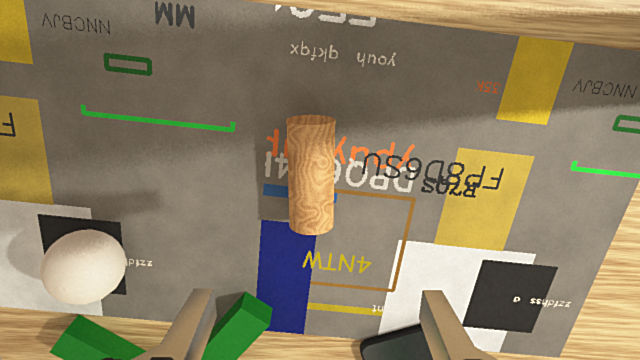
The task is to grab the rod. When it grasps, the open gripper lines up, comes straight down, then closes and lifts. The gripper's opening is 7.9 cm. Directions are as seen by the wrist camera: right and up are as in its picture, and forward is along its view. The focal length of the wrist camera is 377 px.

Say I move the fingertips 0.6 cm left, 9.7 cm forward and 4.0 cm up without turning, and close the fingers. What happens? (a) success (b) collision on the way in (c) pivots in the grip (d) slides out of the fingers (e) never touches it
e
